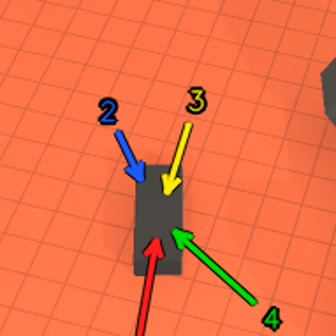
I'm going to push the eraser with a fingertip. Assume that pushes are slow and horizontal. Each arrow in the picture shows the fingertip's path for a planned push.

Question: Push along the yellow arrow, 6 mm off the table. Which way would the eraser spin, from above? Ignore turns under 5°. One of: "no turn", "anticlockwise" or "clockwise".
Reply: no turn
